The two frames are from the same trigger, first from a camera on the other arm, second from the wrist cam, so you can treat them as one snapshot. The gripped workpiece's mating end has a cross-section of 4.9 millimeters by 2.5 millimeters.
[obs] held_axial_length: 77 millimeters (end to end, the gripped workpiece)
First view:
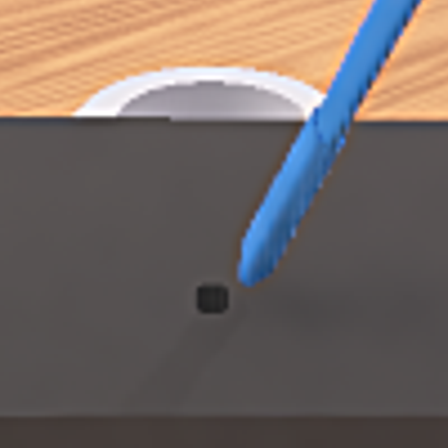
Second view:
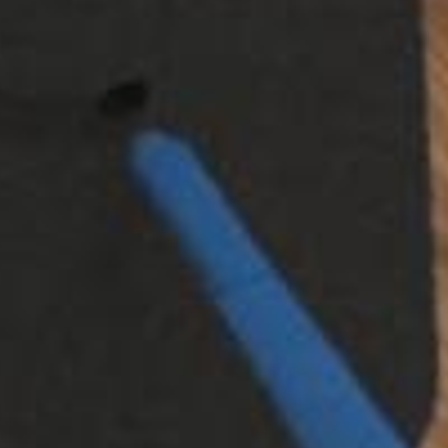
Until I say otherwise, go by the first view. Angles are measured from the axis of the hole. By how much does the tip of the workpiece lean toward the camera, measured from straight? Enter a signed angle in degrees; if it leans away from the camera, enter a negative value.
-15°
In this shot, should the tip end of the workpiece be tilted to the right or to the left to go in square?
It should be tilted to the right.
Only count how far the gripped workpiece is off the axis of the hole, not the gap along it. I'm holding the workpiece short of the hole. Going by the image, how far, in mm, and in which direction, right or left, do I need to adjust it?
3 mm, left
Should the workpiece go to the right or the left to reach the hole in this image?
The left
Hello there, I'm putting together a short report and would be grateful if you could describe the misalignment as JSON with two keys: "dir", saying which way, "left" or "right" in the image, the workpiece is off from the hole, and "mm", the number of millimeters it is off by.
{"dir": "right", "mm": 3}
